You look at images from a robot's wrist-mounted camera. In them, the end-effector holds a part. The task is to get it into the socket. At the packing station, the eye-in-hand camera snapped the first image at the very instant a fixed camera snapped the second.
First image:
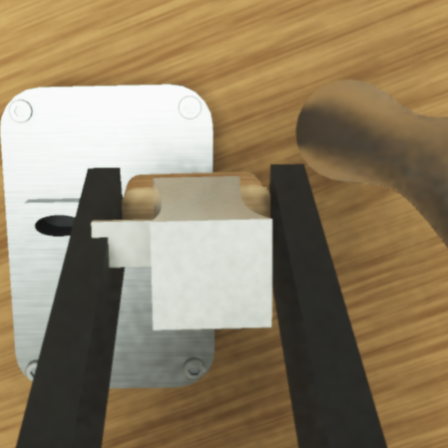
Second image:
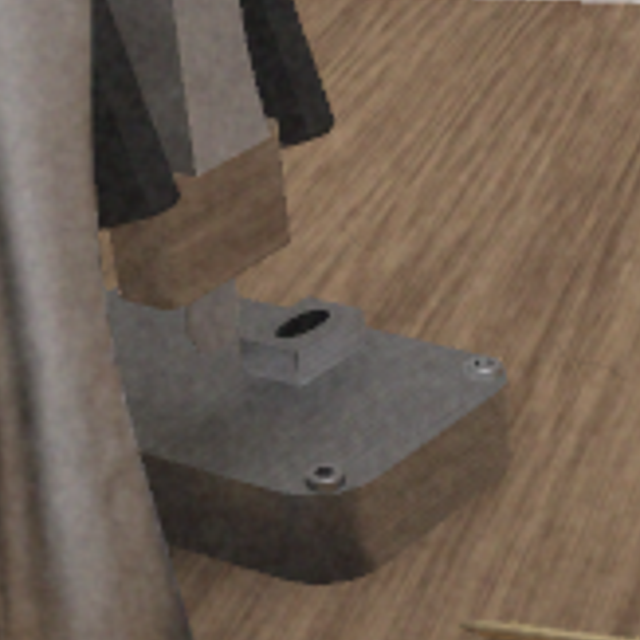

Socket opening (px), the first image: (58, 225)
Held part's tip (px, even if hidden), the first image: (190, 190)
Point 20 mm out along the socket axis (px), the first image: (43, 245)
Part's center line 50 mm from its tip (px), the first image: (203, 243)
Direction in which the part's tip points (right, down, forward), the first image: [-0.01, -0.19, 0.98]
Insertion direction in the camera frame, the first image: [0.01, -0.19, 0.98]
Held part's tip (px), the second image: (216, 343)
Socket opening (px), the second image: (302, 323)
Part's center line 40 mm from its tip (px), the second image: (180, 68)
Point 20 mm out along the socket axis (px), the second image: (291, 201)
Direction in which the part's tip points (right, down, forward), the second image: [0.04, 0.81, 0.59]
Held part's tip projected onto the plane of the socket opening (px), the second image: (224, 418)
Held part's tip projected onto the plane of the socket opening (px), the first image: (189, 182)
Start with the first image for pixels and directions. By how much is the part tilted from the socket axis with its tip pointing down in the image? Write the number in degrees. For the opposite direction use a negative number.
+0.1
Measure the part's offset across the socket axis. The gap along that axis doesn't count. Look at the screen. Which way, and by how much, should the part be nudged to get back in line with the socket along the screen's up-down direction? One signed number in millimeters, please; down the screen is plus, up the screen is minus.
+10.9 mm
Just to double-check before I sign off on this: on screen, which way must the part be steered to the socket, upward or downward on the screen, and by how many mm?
Downward, 10.9 mm
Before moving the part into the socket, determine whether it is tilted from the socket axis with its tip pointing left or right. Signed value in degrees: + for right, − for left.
-1.4
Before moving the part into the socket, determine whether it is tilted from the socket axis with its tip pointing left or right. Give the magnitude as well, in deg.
Left, 1.4 degrees
